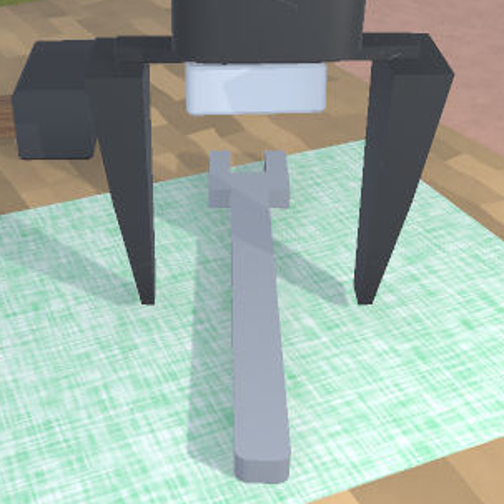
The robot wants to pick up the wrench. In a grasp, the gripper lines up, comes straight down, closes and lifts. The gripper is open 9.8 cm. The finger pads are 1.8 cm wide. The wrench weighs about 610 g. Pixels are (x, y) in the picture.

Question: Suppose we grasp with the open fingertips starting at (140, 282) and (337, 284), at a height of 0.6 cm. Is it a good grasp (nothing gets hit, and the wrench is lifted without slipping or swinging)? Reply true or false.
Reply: true
